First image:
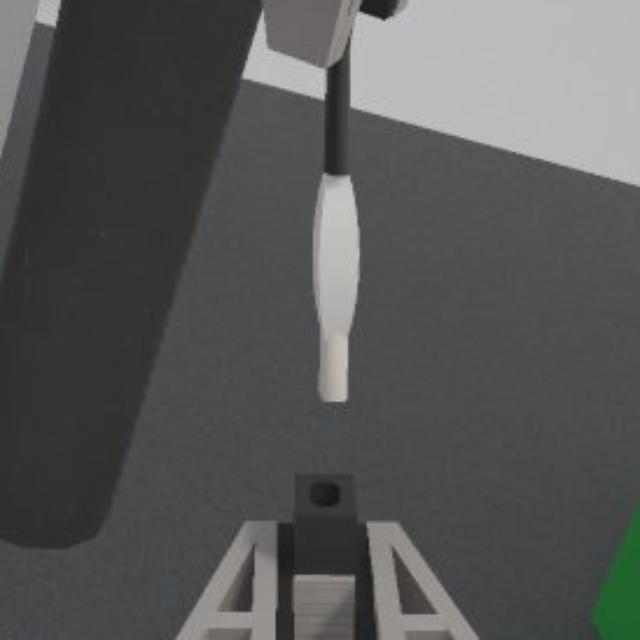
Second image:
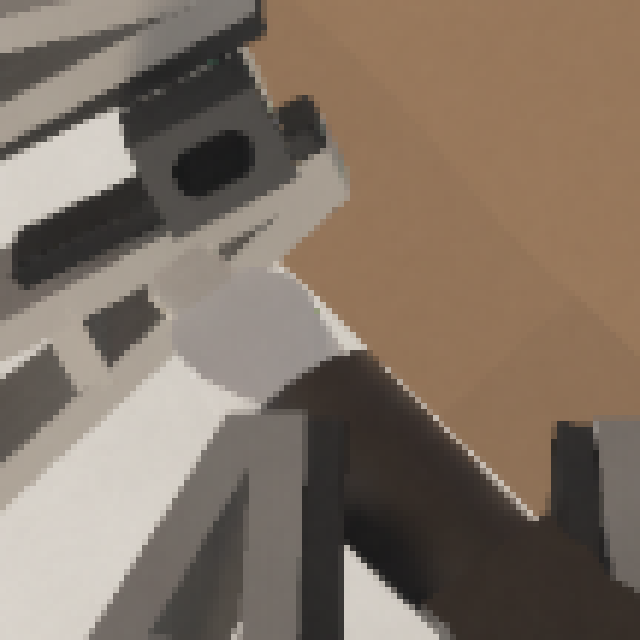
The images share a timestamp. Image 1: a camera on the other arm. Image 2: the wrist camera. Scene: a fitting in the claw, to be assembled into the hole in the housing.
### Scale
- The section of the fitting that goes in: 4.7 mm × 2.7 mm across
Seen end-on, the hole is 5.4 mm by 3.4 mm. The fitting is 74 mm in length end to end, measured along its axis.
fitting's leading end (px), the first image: (332, 396)
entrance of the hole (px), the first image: (324, 494)
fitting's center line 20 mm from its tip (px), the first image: (335, 207)
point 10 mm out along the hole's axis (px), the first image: (326, 412)
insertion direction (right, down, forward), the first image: [-0.01, 0.95, 0.31]
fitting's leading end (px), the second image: (185, 277)
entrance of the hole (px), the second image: (214, 164)
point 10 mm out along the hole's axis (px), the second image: (231, 218)
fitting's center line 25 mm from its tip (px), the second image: (315, 407)
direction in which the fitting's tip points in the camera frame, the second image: [-0.32, -0.11, 0.94]
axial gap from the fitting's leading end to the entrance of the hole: 13.8 mm
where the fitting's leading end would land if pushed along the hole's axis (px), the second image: (164, 197)
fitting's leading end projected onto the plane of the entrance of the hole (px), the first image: (330, 512)
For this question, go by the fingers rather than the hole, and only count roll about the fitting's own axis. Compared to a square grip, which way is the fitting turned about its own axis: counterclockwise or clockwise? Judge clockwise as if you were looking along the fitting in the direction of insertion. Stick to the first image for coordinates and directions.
counterclockwise
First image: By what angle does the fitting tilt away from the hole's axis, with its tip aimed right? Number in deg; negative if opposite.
0.5
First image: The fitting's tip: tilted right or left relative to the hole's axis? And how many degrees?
0.5 degrees right
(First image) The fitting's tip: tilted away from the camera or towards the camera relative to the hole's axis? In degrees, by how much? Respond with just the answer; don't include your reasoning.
10.9 degrees towards
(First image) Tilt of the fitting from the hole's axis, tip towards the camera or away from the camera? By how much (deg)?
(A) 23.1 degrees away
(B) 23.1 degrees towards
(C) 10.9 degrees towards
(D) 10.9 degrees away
C
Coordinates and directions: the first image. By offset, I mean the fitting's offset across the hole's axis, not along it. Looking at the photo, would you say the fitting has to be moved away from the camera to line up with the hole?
Yes
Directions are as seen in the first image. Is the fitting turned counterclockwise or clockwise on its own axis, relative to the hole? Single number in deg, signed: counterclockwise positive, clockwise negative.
3.8
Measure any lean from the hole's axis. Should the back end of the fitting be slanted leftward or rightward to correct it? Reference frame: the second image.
It should be slanted leftward.
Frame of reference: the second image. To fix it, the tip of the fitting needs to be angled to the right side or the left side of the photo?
It needs to be angled to the right side.
